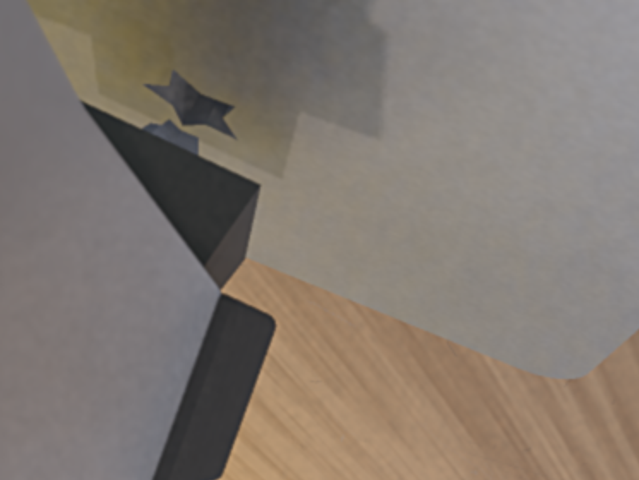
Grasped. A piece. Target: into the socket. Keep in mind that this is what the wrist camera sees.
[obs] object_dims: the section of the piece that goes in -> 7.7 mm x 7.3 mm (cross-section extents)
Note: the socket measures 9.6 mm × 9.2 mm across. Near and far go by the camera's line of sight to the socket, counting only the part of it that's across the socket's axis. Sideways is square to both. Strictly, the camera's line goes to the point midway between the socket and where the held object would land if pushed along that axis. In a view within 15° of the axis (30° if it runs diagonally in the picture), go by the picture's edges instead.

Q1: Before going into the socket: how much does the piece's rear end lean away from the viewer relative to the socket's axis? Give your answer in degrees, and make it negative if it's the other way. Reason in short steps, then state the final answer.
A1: If it were straight, the piece would be seen about 65° from end-on
It's seen about 65° from end-on
Its rear end leans 65 - 65 = 0°
=> 0
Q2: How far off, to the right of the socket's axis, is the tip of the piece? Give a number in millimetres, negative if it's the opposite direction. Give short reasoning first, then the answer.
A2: Tip at [177, 134], socket at [194, 106]
Gap along the axis ≈ 3.3 mm
Pushed straight in, it lands at [192, 105]
Its miss has a component of 2.2 px to the left
Scale that way ≈ 11.81 px/mm
Offset = 2.2 / 11.81 = 0.2 mm
=> -0.2
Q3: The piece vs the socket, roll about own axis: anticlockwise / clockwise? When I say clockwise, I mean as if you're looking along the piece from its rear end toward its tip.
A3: Clockwise
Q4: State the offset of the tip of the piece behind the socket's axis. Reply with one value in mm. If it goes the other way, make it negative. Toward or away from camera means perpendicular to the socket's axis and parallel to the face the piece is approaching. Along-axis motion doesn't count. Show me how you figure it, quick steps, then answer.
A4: Tip at [177, 134], socket at [194, 106]
Gap along the axis ≈ 3.3 mm
Pushed straight in, it lands at [192, 105]
Its miss has a component of 0.9 px away from the viewer
Scale that way ≈ 4.89 px/mm
Offset = 0.9 / 4.89 = 0.2 mm
=> 0.2
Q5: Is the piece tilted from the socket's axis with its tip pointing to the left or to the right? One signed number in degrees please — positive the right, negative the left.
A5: 0
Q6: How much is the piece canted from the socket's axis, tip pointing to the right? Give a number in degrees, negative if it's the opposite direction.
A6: 0
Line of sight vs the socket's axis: 64°
